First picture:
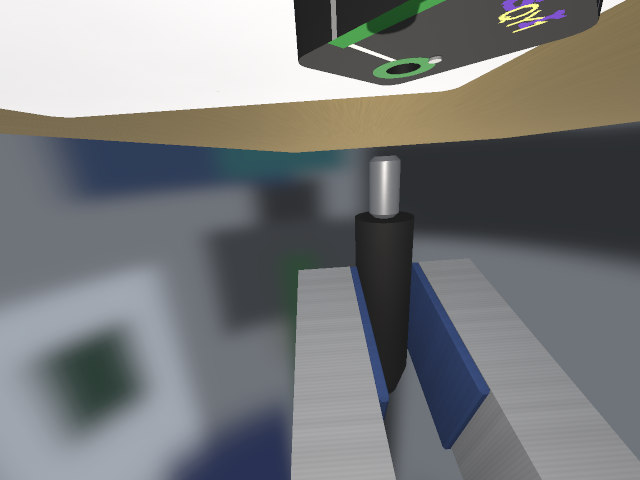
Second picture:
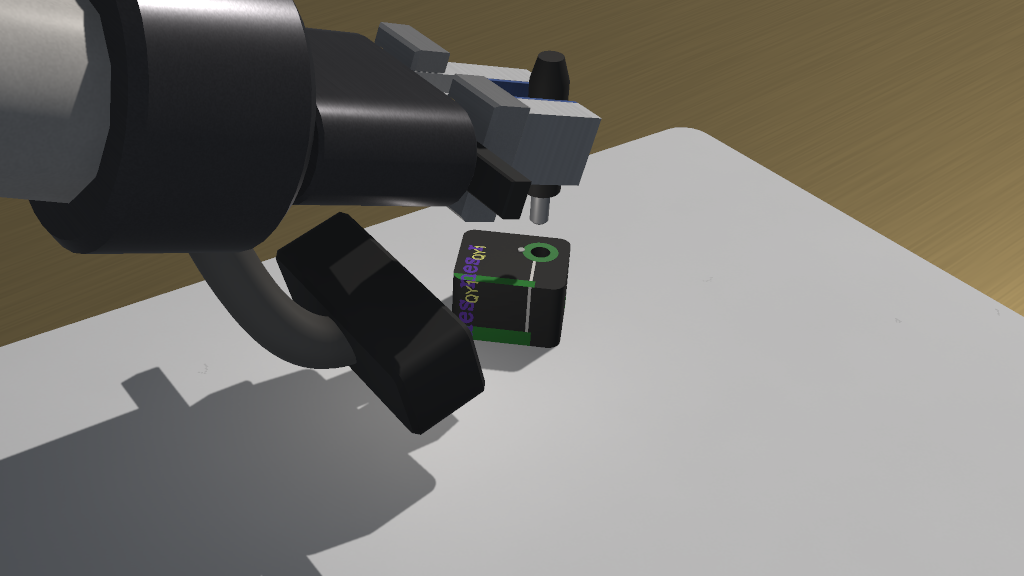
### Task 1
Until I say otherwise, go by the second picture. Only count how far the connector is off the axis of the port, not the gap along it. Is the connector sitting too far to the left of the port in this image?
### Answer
Yes
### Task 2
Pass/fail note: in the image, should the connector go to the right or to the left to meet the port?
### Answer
To the right
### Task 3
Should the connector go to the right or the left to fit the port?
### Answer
It should go to the right.
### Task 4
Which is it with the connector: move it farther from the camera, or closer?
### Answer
Move it farther from the camera, 7 mm.
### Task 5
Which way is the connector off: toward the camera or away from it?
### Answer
Toward the camera, 7 mm.
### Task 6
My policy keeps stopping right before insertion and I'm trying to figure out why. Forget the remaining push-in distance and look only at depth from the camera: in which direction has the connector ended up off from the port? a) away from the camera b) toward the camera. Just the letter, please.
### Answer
b
